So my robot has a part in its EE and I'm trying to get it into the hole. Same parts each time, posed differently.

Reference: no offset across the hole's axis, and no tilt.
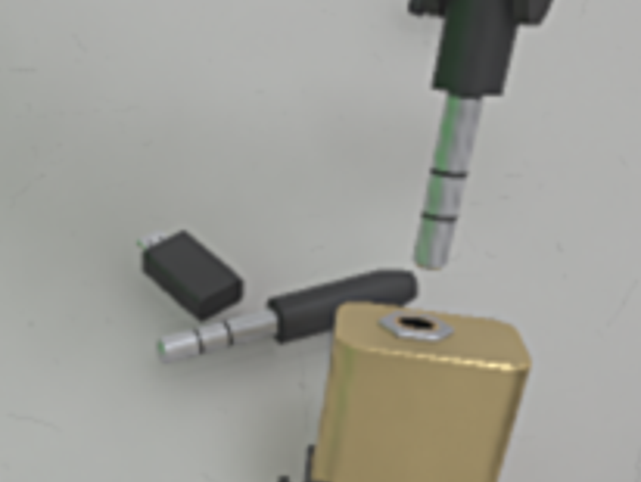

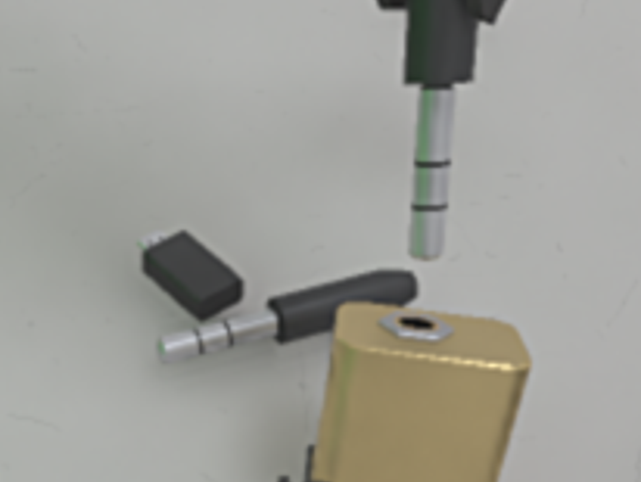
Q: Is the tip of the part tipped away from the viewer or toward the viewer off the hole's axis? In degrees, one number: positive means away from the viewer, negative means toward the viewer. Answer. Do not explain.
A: -2
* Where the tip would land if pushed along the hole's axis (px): (413, 317)

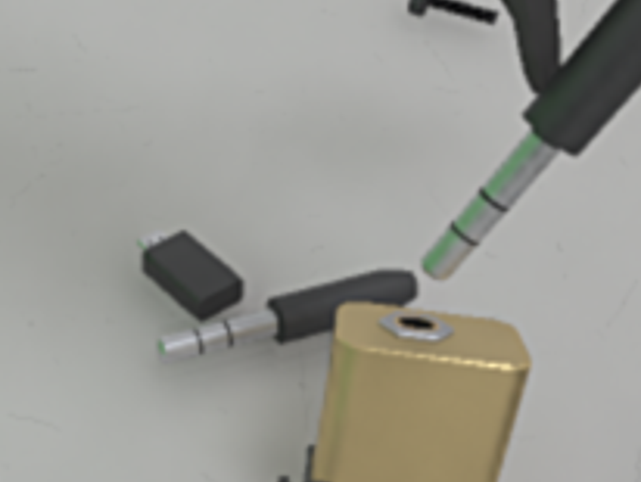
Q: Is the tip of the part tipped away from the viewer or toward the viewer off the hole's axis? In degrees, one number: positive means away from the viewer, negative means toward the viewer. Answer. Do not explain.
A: 6
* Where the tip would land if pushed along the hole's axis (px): (421, 319)

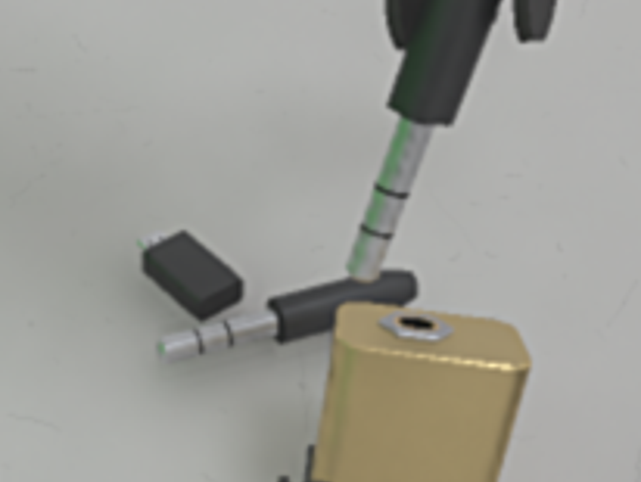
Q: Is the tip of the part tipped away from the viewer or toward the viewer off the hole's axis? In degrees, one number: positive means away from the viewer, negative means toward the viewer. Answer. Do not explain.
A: 4
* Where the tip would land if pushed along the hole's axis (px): (353, 314)

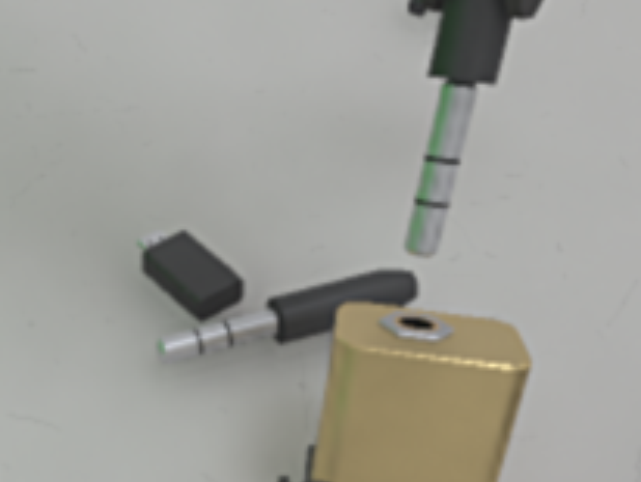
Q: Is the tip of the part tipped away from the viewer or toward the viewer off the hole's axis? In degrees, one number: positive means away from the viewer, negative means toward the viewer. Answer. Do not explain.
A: -6
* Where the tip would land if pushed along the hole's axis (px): (406, 316)

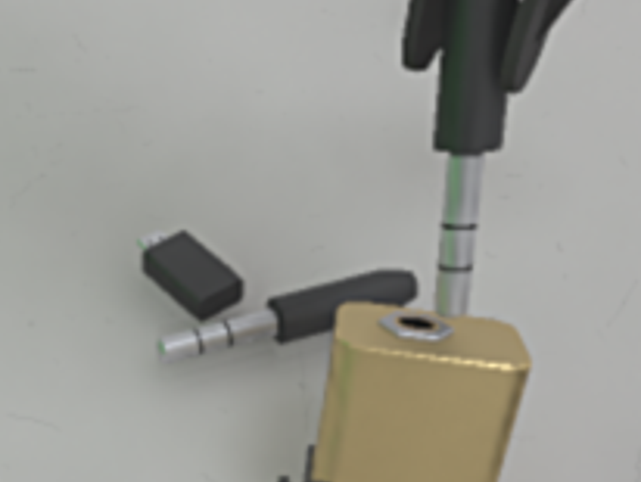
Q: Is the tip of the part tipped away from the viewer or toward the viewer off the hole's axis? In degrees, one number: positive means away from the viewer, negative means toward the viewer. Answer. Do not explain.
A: -2
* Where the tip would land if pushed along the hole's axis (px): (448, 323)

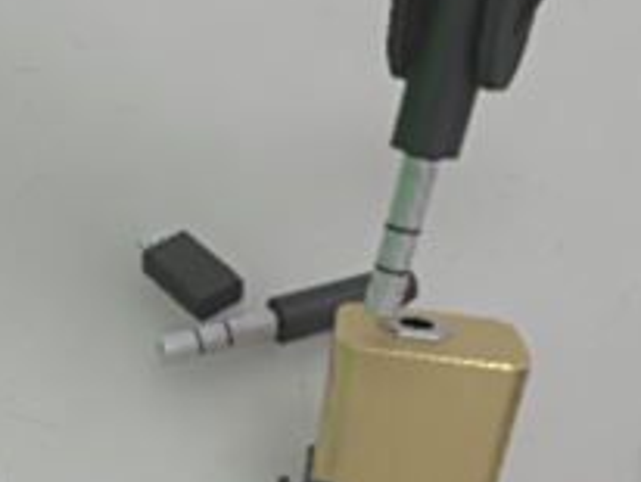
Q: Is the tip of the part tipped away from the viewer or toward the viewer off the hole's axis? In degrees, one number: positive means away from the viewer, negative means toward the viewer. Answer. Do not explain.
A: 1
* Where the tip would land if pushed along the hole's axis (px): (377, 324)
